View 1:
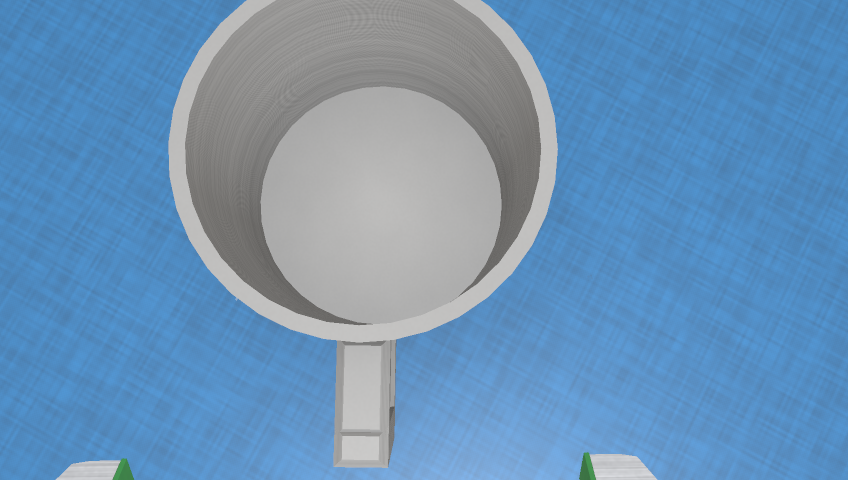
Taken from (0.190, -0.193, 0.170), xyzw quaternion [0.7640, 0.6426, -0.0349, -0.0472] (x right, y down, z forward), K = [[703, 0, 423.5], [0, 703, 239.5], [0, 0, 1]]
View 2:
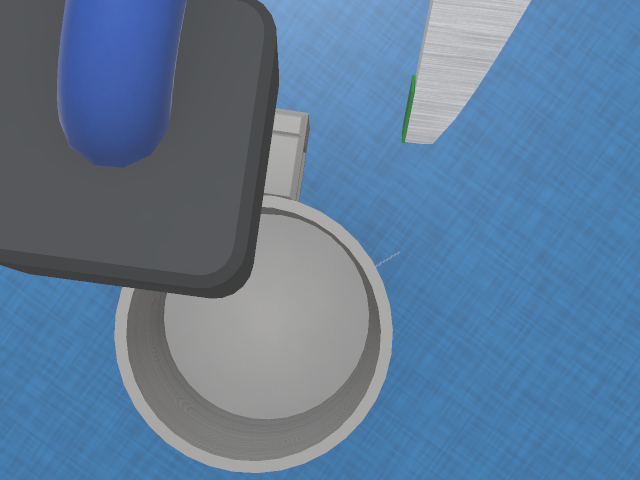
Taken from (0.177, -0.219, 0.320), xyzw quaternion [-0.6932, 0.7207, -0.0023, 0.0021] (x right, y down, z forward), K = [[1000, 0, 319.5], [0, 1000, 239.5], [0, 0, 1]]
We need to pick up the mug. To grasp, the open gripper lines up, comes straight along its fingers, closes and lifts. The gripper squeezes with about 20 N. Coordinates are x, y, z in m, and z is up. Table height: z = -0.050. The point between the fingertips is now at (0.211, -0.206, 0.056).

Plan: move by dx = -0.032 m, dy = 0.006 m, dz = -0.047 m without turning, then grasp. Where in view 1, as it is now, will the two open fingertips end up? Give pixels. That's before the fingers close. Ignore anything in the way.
(224, 283) and (533, 279)

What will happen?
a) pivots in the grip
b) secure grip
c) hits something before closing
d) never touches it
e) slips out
b
